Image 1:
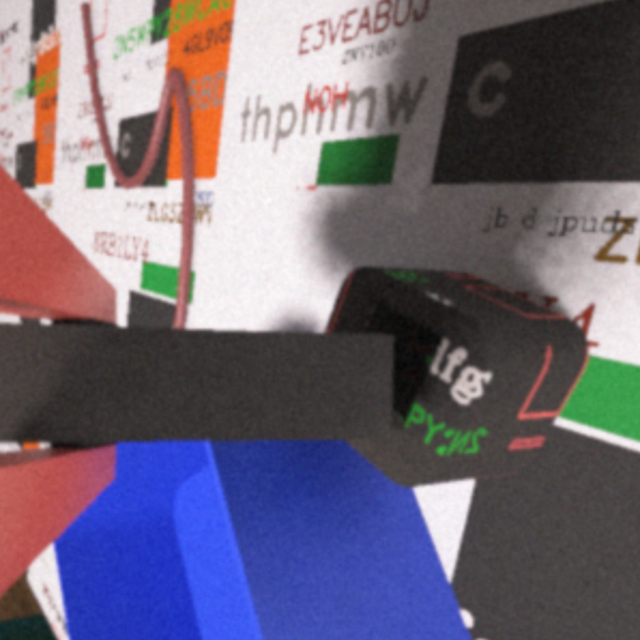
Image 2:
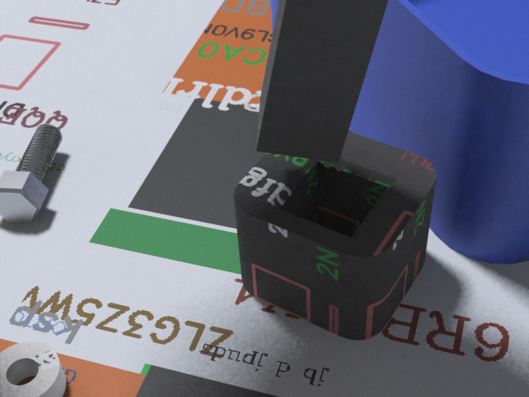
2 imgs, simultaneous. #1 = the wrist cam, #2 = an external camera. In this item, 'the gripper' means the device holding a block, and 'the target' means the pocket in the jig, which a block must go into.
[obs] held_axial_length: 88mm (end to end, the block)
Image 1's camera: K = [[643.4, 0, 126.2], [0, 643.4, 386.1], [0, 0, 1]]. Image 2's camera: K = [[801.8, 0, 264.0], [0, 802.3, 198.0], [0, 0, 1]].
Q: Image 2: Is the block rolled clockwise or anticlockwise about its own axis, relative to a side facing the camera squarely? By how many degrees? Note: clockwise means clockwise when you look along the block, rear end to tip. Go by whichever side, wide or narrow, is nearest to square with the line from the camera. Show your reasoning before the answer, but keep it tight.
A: Across its tip, its midline runs from x=260, y=125 to x=334, y=136
Square to the camera, that would run from x=260, y=122 to x=334, y=140
So it's rolled about 8° anticlockwise
So: anticlockwise, 8 degrees
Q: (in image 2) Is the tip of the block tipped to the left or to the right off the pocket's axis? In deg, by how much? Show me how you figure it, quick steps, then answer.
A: Tip at x=297, y=131
30 mm back along its center line: x=320, y=39
If it were straight, that would be at x=295, y=34
The difference has a component of 24.7 px to the right
At about 4.13 px/mm, that's 24.7 / 4.13 = 6.0 mm
Its rear end leans asin(6.0 / 30) = 12° that way, so its tip points to the left
So: left, 12 degrees
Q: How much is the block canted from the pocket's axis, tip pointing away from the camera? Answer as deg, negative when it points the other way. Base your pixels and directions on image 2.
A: 2
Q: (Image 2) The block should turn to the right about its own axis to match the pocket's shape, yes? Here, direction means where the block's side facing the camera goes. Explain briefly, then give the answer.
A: Across its tip, its midline runs from x=260, y=125 to x=334, y=136
Matched to the pocket, that would run from x=265, y=114 to x=330, y=148
So it's rolled about 29° to the right
So: no
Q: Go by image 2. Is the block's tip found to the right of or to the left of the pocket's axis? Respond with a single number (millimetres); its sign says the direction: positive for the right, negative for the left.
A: -9.7
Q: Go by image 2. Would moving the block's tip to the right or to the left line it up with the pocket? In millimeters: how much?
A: right, 9.7 mm
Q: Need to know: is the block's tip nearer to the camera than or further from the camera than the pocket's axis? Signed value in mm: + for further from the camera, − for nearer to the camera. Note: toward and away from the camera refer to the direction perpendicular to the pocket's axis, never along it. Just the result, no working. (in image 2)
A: 6.4
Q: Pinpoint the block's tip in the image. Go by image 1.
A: x=364, y=386
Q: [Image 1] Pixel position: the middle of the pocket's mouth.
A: x=384, y=358
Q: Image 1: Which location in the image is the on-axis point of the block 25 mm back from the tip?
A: x=261, y=385
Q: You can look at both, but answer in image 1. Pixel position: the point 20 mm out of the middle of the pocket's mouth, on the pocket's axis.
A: x=321, y=360
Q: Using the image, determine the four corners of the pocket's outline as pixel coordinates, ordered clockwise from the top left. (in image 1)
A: x=369, y=299, x=437, y=337, x=399, y=421, x=340, y=376
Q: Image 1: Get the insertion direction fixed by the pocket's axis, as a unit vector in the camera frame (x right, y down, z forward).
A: [0.91, -0.03, 0.42]
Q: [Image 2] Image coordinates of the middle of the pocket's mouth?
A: x=333, y=192
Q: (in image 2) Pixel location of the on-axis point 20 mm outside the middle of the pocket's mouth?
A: x=334, y=136
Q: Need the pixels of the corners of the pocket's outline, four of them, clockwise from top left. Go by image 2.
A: x=317, y=156, x=388, y=181, x=351, y=232, x=277, y=203
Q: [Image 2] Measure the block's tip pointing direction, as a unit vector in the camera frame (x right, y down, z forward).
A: [-0.15, 0.68, 0.72]
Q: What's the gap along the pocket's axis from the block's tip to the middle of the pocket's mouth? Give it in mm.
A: 16.6 mm
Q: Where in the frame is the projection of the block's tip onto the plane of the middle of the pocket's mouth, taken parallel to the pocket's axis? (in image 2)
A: x=298, y=176
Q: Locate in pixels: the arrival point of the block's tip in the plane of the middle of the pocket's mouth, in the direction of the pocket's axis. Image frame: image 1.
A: x=417, y=384
